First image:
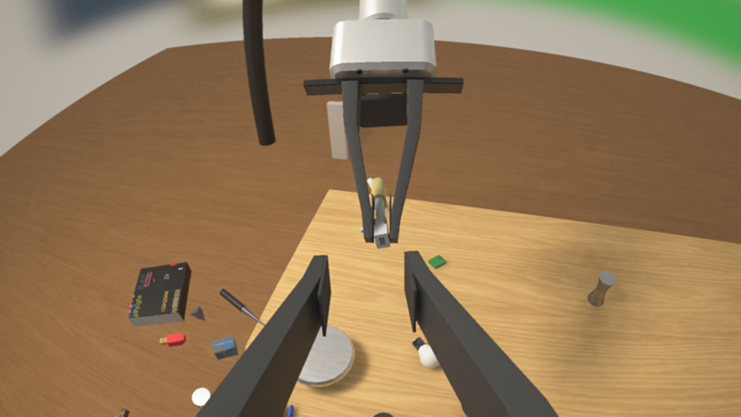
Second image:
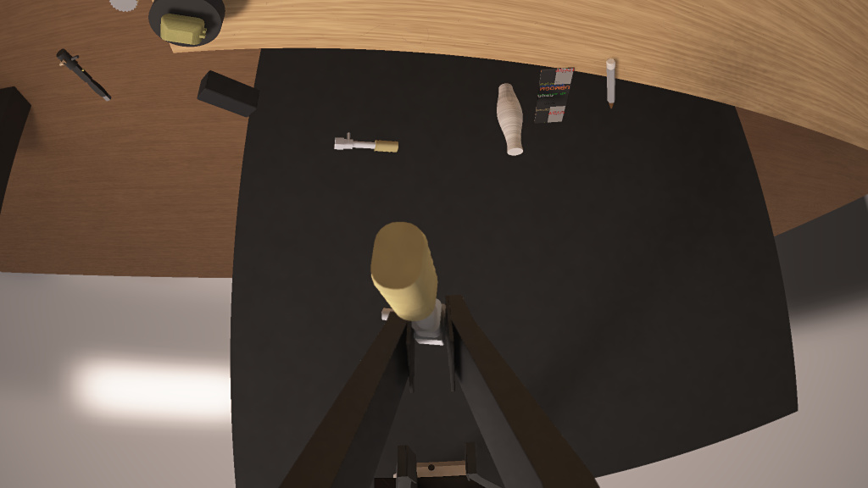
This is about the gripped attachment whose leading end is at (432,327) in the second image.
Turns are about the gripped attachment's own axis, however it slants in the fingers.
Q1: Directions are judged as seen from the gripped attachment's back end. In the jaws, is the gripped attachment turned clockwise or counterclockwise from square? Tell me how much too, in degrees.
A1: 8° clockwise
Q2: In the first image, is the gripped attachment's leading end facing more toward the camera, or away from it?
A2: Toward
